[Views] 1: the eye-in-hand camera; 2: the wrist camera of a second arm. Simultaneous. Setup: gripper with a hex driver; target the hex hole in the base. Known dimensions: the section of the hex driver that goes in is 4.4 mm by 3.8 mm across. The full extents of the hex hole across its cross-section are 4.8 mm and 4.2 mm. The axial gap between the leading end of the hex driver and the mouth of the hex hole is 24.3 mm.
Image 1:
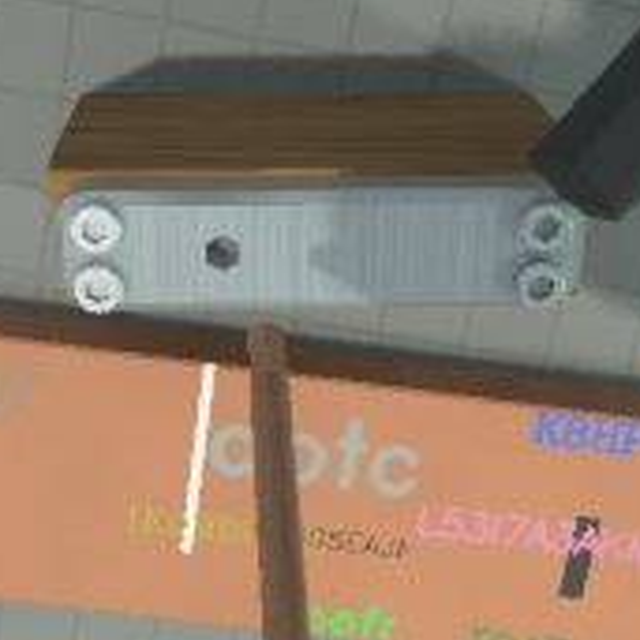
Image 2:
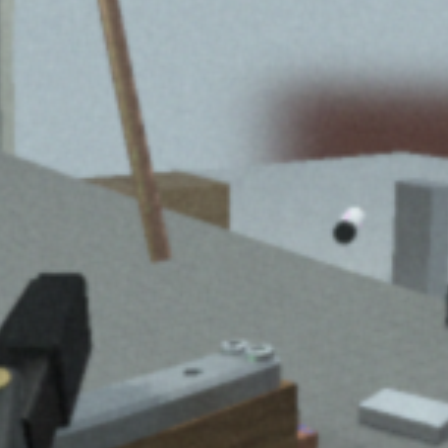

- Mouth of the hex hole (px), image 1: [223, 253]
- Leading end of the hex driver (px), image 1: [266, 335]
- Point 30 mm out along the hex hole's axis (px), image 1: [220, 351]
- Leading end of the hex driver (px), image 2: [161, 260]
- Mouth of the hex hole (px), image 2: [192, 372]
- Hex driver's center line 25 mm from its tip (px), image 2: [135, 138]
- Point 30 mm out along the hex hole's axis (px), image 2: [181, 229]
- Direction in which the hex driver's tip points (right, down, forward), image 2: [0.22, 0.97, -0.11]
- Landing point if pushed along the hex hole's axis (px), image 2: [171, 377]
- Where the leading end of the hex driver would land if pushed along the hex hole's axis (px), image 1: [264, 257]
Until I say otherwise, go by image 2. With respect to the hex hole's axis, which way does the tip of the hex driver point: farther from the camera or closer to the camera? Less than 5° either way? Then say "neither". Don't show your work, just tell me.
Closer
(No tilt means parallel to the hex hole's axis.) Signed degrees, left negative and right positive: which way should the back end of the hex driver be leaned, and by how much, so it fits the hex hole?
+8°
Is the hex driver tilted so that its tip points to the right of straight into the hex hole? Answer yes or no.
yes
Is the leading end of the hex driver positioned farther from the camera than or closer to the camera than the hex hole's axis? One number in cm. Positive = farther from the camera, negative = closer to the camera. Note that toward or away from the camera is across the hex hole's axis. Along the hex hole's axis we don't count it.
-0.27
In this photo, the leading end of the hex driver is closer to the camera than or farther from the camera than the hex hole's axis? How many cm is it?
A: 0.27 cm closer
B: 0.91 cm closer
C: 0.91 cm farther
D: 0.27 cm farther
A
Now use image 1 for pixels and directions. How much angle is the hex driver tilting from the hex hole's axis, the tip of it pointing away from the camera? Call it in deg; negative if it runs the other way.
-11
